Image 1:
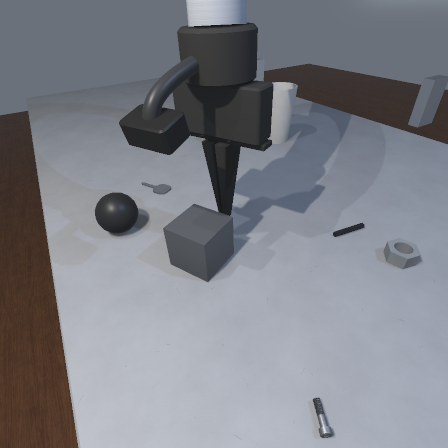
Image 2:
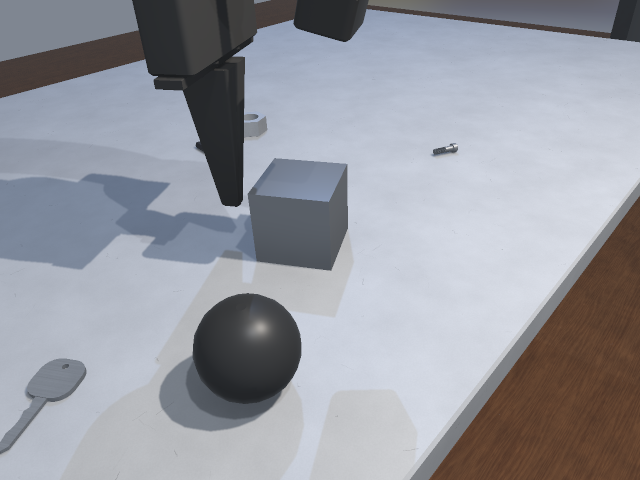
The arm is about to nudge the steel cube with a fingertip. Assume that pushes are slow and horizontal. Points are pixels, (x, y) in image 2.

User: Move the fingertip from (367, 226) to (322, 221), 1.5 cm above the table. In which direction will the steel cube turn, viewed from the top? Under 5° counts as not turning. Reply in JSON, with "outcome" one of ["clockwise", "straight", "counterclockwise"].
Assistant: {"outcome": "counterclockwise"}
